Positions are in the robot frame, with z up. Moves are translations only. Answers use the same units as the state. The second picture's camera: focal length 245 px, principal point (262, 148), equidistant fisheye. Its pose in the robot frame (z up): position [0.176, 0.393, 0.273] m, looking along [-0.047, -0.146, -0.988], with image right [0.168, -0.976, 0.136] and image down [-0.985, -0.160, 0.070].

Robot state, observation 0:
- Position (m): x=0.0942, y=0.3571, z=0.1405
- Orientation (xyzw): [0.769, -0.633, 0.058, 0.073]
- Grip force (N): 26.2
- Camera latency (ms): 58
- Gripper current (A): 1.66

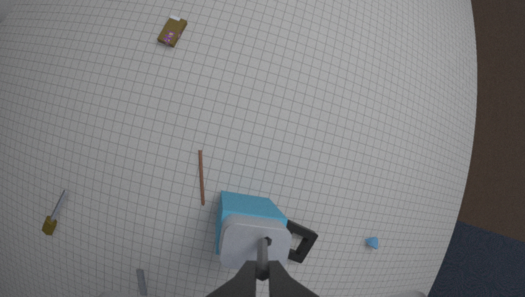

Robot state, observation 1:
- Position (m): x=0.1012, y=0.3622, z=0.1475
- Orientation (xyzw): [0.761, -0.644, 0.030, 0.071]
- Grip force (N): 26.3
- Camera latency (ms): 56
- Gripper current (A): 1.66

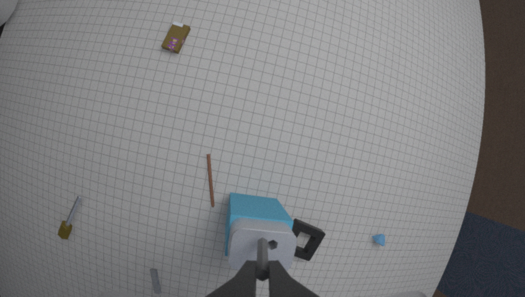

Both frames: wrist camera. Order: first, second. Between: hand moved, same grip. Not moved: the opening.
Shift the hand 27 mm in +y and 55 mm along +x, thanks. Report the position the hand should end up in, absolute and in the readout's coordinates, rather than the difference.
x=0.1562, y=0.3892, z=0.1475
